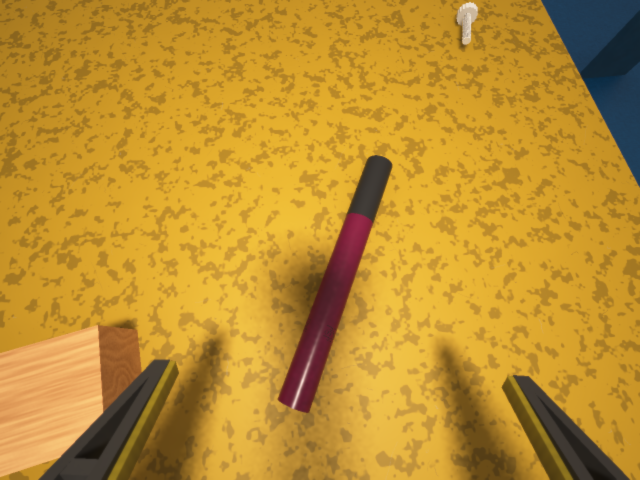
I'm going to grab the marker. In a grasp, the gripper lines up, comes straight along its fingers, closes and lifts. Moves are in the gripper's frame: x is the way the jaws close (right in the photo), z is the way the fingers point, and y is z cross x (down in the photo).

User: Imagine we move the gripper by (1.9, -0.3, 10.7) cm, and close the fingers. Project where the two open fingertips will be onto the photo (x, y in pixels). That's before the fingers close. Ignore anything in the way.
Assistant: (284, 209) and (449, 216)

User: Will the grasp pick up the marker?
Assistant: Yes.

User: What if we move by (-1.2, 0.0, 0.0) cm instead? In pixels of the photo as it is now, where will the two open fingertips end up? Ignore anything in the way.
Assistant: (137, 364) and (462, 378)

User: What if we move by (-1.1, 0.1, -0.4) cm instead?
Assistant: (136, 377) and (471, 392)
